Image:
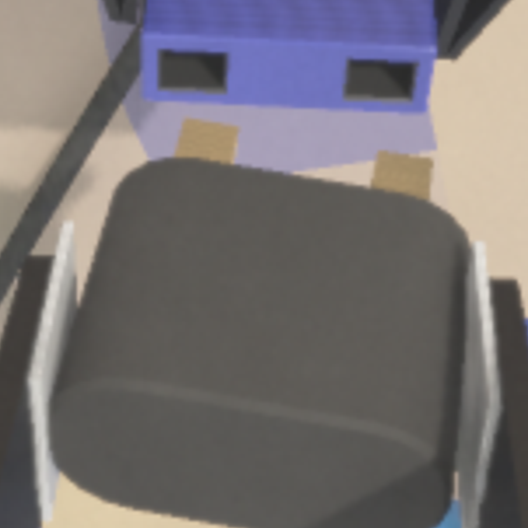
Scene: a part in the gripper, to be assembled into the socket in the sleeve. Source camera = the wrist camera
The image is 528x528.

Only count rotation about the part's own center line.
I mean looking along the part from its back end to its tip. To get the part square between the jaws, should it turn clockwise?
no

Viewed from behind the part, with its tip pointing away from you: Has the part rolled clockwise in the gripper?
yes

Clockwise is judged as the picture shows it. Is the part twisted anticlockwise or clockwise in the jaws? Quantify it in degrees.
4° clockwise

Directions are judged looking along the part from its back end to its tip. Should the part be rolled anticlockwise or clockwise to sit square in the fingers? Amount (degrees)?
4° anticlockwise

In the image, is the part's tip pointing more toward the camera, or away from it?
away
